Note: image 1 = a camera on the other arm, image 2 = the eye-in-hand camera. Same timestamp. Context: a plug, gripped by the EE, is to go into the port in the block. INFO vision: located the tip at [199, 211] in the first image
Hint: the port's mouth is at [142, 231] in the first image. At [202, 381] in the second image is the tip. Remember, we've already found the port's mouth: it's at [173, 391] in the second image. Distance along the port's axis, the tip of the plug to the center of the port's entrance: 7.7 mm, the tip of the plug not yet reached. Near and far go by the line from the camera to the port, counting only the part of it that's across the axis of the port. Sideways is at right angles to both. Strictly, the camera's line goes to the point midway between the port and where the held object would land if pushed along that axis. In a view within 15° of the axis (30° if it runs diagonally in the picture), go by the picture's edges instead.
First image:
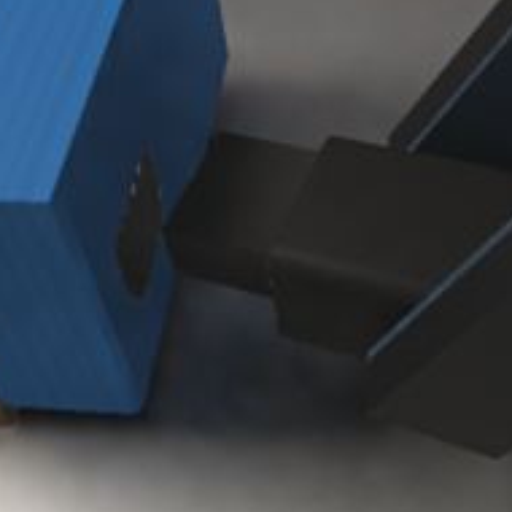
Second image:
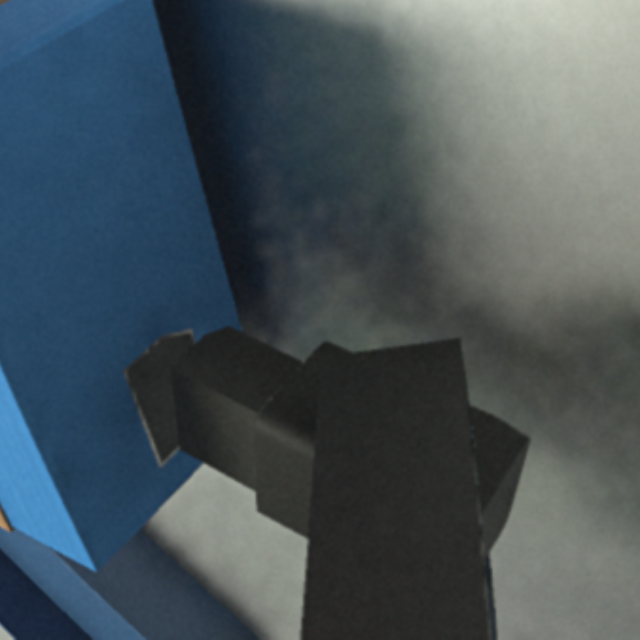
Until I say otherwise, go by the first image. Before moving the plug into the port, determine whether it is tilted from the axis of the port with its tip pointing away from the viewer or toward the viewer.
away

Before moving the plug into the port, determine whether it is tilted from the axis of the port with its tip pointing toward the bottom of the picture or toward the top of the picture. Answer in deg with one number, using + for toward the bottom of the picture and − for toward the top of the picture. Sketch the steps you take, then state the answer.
Tip at [199, 211]
30 mm back along its center line: [391, 257]
If it were straight, that would be at [401, 216]
The difference has a component of 40.8 px toward the bottom of the picture
At about 7.05 px/mm, that's 40.8 / 7.05 = 5.8 mm
Its tail end leans asin(5.8 / 30) = 11° that way, so its tip points toward the top of the picture
Final answer: -11

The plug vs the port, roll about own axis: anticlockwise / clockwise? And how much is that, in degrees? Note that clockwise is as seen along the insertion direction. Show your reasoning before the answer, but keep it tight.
Across its tip, its midline runs from [170, 261] to [225, 164]
Matched to the port, that would run from [169, 260] to [226, 164]
So it's rolled about 1° anticlockwise
Final answer: 1° anticlockwise

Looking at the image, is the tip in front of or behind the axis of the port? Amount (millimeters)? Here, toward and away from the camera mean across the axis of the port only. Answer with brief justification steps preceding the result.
The first image: tip at [199, 211], port at [142, 231]
The second image: tip at [202, 381], port at [173, 391]
Let g be the gap along the axis, d the offset away from the first image's camera, and s the offset downward in the first image
s ≈ -3.3 mm
In the first image it looks 8.3 mm out along the axis: 0.96 g + 0.29 d = 8.3
In the second image it looks -3.1 mm across the axis (down is positive): -1.0 d - 0.04 s = -3.1
Solving: g = 7.7 mm, d = 3.2 mm
Final answer: 3.2 mm behind
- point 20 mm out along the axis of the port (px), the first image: [275, 236]
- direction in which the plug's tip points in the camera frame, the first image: [-0.92, -0.24, 0.32]
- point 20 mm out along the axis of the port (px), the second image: [268, 424]
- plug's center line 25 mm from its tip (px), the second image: [336, 450]
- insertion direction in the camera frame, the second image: [-0.80, -0.08, 0.60]
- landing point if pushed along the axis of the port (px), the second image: [166, 370]
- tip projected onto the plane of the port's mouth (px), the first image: [149, 209]
